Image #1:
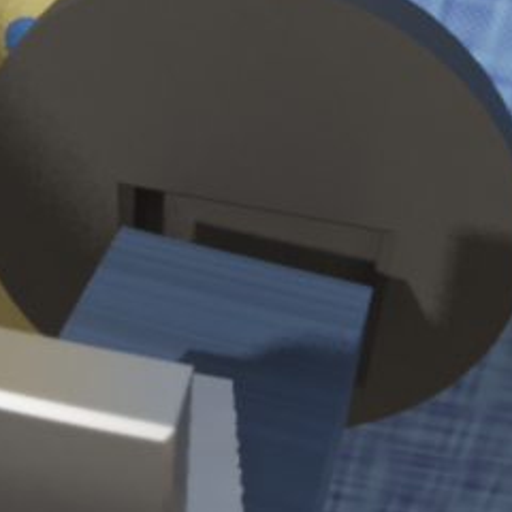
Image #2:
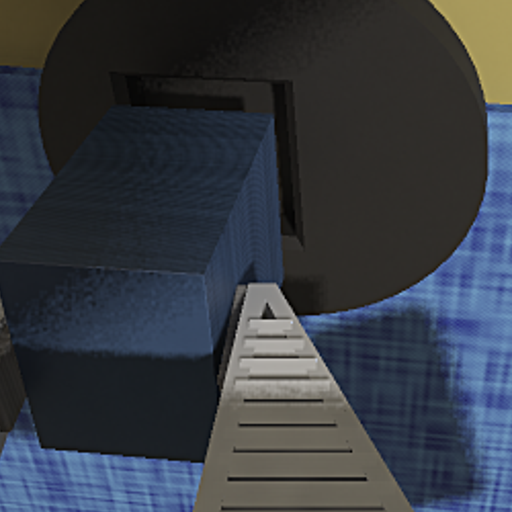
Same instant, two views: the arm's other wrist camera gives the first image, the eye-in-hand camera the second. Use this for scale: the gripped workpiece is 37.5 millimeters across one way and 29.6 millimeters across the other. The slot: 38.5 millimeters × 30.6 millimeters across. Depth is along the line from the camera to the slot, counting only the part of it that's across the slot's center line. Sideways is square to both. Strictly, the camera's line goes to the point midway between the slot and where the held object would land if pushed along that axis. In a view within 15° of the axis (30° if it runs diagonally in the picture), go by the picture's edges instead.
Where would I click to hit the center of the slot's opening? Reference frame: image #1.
[247, 292]

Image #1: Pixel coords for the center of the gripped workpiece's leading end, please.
[238, 328]

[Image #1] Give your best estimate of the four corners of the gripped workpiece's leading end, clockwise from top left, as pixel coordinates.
[122, 225], [373, 286], [346, 419], [125, 363]

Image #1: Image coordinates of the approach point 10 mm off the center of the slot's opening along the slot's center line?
[235, 336]

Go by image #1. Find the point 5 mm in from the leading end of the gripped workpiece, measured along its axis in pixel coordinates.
[229, 351]

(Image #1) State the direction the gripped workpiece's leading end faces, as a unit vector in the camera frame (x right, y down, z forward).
[0.11, -0.60, 0.80]

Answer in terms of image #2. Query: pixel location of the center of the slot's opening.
[212, 166]

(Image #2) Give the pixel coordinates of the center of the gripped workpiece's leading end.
[202, 194]

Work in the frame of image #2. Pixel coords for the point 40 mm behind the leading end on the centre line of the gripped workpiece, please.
[123, 352]

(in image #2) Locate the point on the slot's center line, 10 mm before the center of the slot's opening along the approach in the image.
[198, 199]

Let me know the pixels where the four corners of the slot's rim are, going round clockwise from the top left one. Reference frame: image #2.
[121, 81], [282, 89], [294, 243], [152, 234]

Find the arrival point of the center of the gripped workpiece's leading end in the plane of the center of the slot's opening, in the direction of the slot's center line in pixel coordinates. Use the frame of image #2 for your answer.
[214, 167]

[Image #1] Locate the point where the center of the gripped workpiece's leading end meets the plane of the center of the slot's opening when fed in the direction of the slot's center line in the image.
[248, 291]

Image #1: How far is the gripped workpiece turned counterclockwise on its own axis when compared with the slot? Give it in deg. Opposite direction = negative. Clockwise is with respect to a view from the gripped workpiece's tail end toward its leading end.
0

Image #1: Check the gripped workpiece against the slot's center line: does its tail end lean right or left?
left

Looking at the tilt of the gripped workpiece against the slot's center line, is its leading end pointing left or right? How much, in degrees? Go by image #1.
right, 5 degrees

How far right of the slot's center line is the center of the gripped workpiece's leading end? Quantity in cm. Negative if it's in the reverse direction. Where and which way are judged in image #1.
0.01

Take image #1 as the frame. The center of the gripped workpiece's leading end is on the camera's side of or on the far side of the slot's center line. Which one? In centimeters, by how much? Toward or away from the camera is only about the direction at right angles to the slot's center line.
camera's side, 0.02 cm
